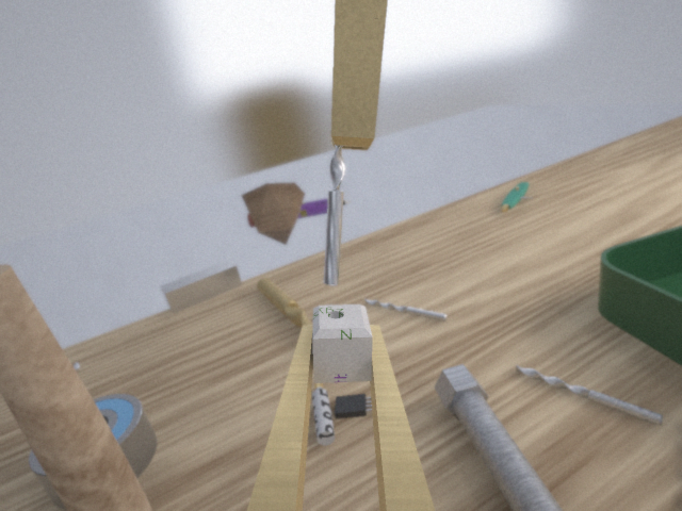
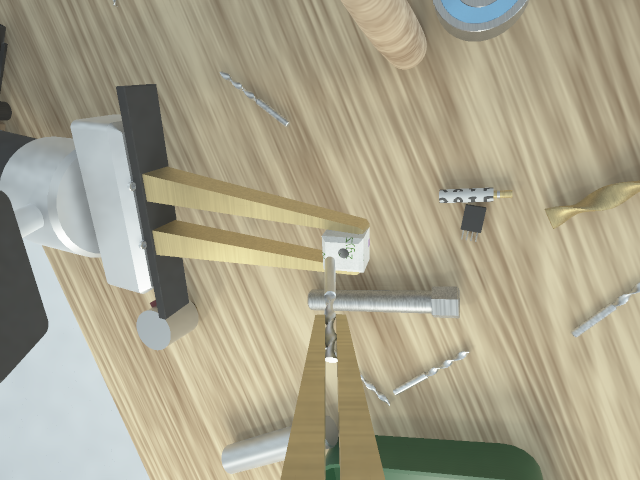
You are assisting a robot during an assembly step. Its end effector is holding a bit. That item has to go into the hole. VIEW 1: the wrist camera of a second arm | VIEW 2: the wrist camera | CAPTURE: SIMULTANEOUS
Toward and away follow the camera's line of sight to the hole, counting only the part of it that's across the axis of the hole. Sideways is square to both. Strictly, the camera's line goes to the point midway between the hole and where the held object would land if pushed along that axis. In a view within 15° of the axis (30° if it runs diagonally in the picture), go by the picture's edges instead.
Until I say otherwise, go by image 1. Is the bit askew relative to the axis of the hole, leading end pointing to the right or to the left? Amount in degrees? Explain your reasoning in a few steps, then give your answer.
Leading end at (330, 284)
30 mm back along its center line: (337, 174)
If it were straight, that would be at (329, 175)
The difference has a component of 8.1 px to the right
At about 3.84 px/mm, that's 8.1 / 3.84 = 2.1 mm
Its tail end leans asin(2.1 / 30) = 4° that way, so its leading end points to the left
Answer: left, 4 degrees
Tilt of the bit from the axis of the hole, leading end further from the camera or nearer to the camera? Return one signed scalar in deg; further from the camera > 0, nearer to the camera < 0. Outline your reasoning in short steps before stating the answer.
If it were straight, the bit would be seen about 67° from end-on
It's seen about 82° from end-on
Its tail end leans 82 - 67 = 15° further from the camera, so its leading end points nearer to the camera
Answer: -15
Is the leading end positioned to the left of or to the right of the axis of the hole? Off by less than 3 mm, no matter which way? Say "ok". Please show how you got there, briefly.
Leading end at (330, 284), hole at (335, 314)
Gap along the axis ≈ 10.8 mm
Pushed straight in, it lands at (331, 320)
Its miss has a component of 4.4 px to the left
Scale that way ≈ 3.5 px/mm
Offset = 4.4 / 3.5 = 1.3 mm
Answer: ok
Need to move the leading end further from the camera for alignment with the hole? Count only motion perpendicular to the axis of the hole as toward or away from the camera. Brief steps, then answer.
Image 1: leading end at (330, 284), hole at (335, 314)
Image 2: leading end at (329, 260), hole at (343, 253)
Let g be the gap along the axis, d the offset away from image 1's camera, and s the offset to the right in image 1
s ≈ -1.2 mm
In image 1 it looks 8.2 mm out along the axis: 0.89 g + 0.46 d = 8.2
In image 2 it looks -3.4 mm across the axis (right is positive): 0.89 d + 0.45 s = -3.4
Solving: g = 10.9 mm, d = -3.2 mm
Answer: yes
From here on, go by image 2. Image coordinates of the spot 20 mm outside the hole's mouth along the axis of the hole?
(331, 274)
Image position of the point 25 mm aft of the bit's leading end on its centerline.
(330, 295)
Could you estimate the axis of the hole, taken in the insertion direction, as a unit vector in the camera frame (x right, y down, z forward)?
[0.28, -0.38, 0.88]
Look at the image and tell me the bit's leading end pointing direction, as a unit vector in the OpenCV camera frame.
[0.02, -0.45, 0.89]
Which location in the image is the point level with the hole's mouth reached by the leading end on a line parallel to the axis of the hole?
(336, 249)
